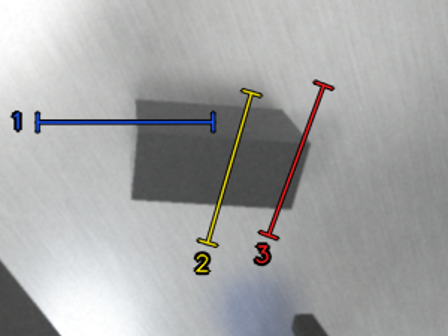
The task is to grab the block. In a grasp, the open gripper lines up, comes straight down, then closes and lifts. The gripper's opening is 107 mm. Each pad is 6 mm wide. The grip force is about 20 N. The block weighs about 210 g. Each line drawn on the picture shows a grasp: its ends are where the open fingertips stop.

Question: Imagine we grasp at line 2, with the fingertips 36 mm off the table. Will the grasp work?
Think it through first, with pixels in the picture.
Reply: Open fingertips: [207, 242] and [251, 93]
Way in: clear.
The fingers overlap it by 19 mm from their tips.
Width at the pads: 43 mm
Once gripped, the pads press on it head-on.
Weight: about 210 g
Center of mass: [210, 152], 12 mm horizontally from the middle of where it's gripped
The pads can hold that.
Answer: Yes
